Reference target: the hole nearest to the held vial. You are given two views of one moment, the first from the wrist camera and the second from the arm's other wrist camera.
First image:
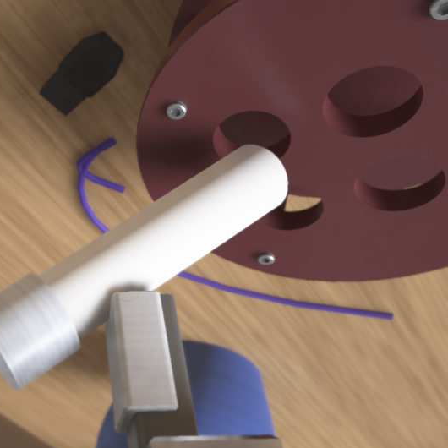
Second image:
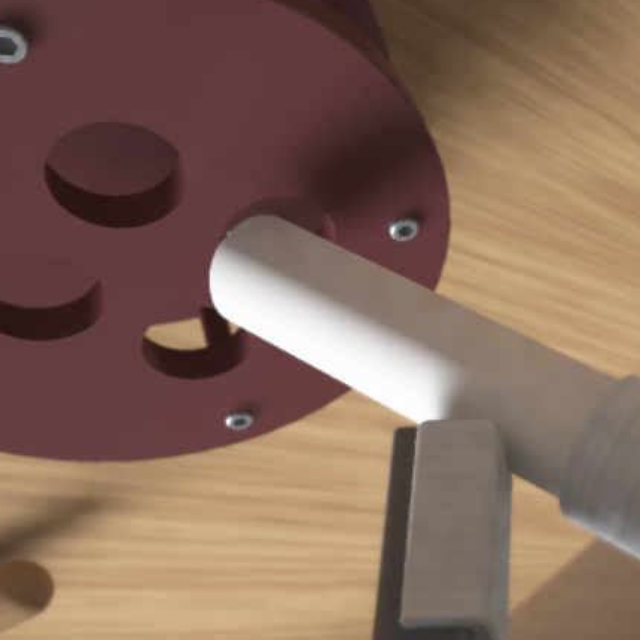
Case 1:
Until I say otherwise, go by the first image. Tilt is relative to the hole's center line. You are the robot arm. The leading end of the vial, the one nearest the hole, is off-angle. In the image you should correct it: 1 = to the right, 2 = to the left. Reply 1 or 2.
2
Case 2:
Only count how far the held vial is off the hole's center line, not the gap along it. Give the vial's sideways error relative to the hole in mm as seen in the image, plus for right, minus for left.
+4 mm
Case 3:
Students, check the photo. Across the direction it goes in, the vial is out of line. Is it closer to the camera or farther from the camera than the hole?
Farther
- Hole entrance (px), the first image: (250, 140)
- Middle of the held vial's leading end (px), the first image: (260, 175)
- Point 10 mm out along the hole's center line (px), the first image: (242, 172)
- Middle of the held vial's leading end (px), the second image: (251, 267)
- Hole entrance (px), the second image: (279, 242)
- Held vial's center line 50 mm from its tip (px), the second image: (545, 417)
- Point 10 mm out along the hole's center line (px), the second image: (294, 290)
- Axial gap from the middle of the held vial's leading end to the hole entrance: 6 mm
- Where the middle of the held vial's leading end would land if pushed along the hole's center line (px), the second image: (242, 236)
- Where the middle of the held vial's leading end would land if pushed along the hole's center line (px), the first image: (265, 155)
